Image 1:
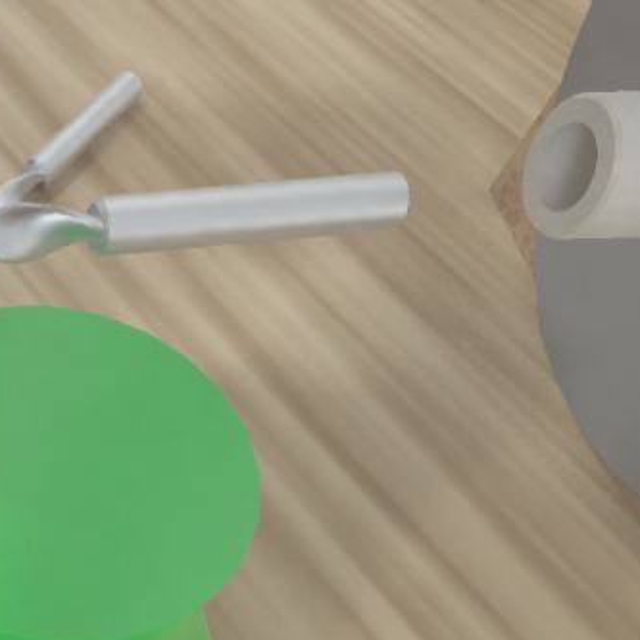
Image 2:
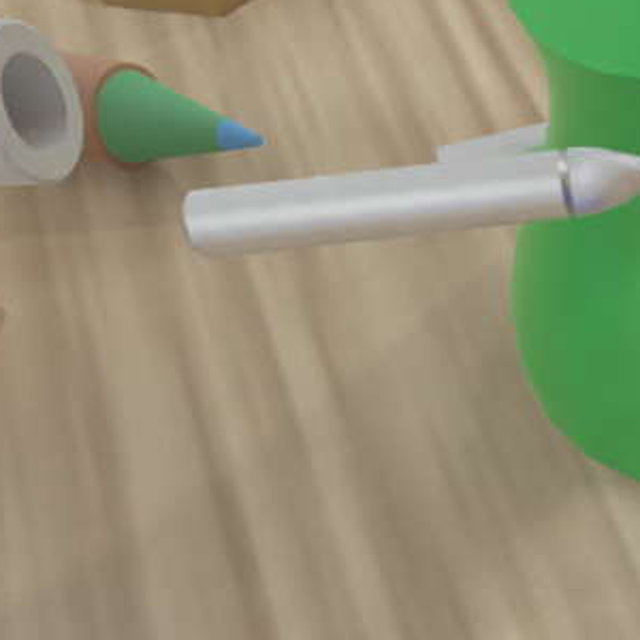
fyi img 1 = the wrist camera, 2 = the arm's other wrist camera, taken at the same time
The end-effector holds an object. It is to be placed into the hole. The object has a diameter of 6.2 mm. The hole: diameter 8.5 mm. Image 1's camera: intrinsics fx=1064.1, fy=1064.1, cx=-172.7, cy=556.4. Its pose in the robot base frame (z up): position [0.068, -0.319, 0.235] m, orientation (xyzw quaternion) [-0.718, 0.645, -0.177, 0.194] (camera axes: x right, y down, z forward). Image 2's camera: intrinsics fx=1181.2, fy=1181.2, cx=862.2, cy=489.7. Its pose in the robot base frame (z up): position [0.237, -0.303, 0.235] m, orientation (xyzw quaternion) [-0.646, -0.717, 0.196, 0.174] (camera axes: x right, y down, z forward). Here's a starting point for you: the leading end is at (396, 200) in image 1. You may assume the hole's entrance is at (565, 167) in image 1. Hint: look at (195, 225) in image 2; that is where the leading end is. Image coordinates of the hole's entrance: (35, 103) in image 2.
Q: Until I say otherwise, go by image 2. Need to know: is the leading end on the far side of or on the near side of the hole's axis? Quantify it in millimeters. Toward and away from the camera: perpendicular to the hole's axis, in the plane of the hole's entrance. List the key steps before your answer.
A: Image 2: leading end at (195, 225), hole at (35, 103)
Image 1: leading end at (396, 200), hole at (565, 167)
Let g be the gap along the axis, d the offset away from image 2's camera, and s the offset downward in image 2
s ≈ 11.0 mm
In image 2 it looks 9.9 mm out along the axis: 0.85 g + 0.53 d - 0.03 s = 9.9
In image 1 it looks 3.1 mm across the axis (down is positive): 0.99 d + 0.11 s = 3.1
Solving: g = 10.8 mm, d = 1.9 mm
So: Far side, 1.9 mm

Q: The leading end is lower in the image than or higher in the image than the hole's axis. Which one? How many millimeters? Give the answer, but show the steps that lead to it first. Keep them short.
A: Leading end at (195, 225), hole at (35, 103)
Gap along the axis ≈ 10.9 mm
Pushed straight in, it lands at (75, 229)
Its miss has a component of 129.7 px toward the bottom of the picture
Scale that way ≈ 11.8 px/mm
Offset = 129.7 / 11.8 = 11.0 mm
So: Lower, 11.0 mm

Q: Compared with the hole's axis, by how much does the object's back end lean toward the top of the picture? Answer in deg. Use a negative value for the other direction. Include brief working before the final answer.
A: Leading end at (195, 225)
30 mm back along its center line: (523, 188)
If it were straight, that would be at (522, 215)
The difference has a component of 26.5 px toward the top of the picture
At about 11.13 px/mm, that's 26.5 / 11.13 = 2.4 mm
Its back end leans asin(2.4 / 30) = 5° that way, so its leading end points toward the bottom of the picture
So: 5

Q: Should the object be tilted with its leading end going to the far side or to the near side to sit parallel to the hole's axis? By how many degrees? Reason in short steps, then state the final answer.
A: If it were straight, the object would be seen about 62° from end-on
It's seen about 66° from end-on
Its back end leans 66 - 62 = 4° to the far side, so its leading end points to the near side
So: Far side, 4°
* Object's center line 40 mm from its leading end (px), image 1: (43, 231)
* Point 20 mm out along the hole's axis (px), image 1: (368, 171)
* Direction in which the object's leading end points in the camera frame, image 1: [0.99, -0.11, 0.09]
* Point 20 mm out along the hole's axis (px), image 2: (265, 96)
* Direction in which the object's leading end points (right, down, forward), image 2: [-0.99, 0.13, -0.06]
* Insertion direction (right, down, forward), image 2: [-1.00, 0.03, -0.01]
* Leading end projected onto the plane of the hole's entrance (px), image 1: (493, 198)

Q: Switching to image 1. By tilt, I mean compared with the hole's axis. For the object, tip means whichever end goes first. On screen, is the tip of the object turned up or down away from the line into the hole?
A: up

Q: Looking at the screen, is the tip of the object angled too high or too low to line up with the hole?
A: Too high
